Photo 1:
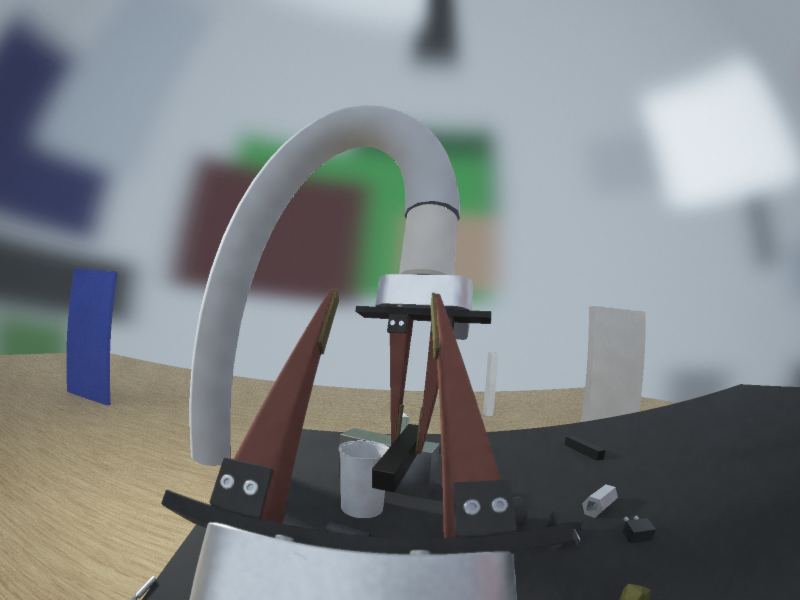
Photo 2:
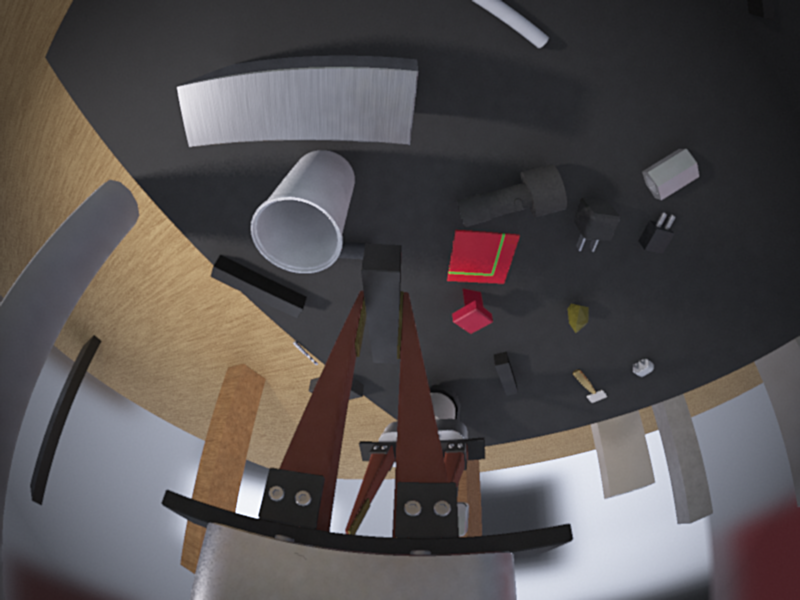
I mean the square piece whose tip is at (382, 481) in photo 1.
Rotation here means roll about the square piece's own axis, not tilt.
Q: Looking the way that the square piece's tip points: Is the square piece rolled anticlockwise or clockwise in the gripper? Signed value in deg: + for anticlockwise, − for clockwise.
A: 0
